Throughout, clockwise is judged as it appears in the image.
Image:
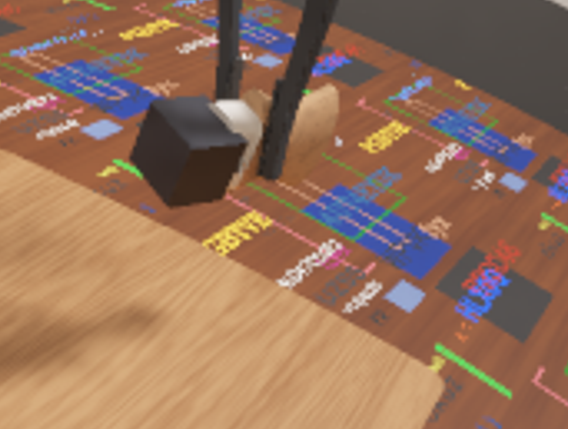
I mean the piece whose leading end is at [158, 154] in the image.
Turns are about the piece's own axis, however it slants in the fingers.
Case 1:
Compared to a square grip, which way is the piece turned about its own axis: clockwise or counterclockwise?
clockwise
